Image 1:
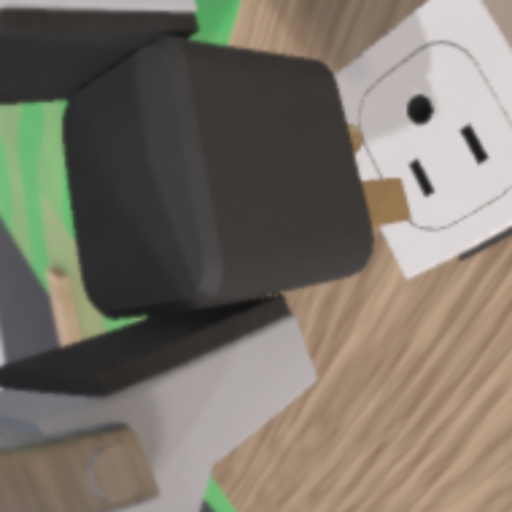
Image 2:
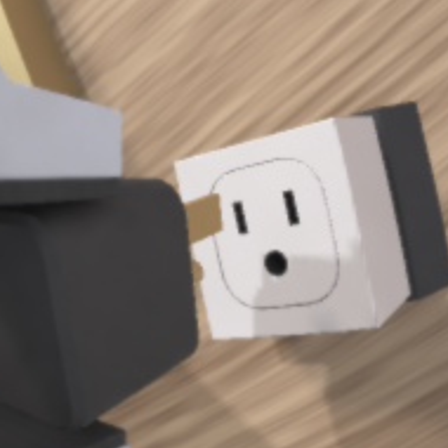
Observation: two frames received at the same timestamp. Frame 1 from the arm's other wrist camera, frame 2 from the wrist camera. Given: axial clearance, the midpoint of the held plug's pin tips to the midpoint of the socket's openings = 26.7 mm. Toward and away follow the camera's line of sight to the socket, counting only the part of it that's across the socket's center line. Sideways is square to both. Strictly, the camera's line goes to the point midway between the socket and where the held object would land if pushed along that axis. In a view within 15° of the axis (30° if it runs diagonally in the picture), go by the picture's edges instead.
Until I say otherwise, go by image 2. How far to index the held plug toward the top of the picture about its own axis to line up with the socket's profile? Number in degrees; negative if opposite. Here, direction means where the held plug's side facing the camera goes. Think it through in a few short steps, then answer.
Across its tip, its midline runs from (186, 192) to (195, 282)
Matched to the socket, that would run from (178, 193) to (203, 282)
So it's rolled about 12° toward the bottom of the picture
Final answer: 12
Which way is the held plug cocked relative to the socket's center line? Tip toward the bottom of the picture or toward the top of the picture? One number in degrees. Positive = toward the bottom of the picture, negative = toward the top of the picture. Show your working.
Tip at (190, 238)
30 mm back along its center line: (63, 293)
If it were straight, that would be at (60, 275)
The difference has a component of 17.3 px toward the bottom of the picture
At about 7.32 px/mm, that's 17.3 / 7.32 = 2.4 mm
Its rear end leans asin(2.4 / 30) = 5° that way, so its tip points toward the top of the picture
Final answer: -5
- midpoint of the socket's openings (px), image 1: (434, 137)
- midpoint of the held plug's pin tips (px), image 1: (361, 177)
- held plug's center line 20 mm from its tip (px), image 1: (265, 182)
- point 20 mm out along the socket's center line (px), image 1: (372, 146)
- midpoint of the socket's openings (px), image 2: (270, 236)
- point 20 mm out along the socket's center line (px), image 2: (218, 256)
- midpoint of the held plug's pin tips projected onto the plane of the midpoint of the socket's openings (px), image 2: (265, 215)
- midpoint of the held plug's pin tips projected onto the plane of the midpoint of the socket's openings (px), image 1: (446, 158)
